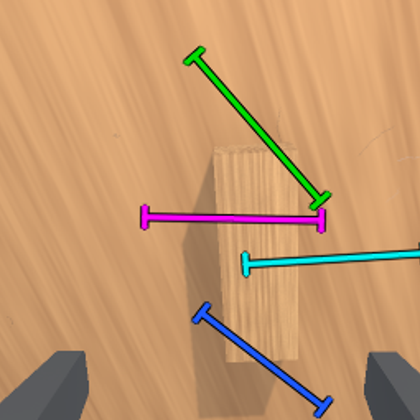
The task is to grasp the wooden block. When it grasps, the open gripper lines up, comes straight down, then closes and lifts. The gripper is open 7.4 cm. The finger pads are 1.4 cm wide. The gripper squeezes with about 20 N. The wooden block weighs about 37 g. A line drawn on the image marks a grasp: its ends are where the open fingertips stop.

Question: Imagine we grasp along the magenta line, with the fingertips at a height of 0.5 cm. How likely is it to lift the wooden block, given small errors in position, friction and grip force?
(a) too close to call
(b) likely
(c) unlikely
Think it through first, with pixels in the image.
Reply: Open fingertips: (144, 217) and (321, 220)
Way in: clear.
The fingers overlap it by 1.9 cm from their tips.
Width at the pads: 3.2 cm
Once gripped, the pads press on it about 5° from head-on.
Weight: about 37 g
Center of mass: (257, 256), 1.4 cm horizontally from the middle of where it's gripped
The pads can hold that.
Answer: b
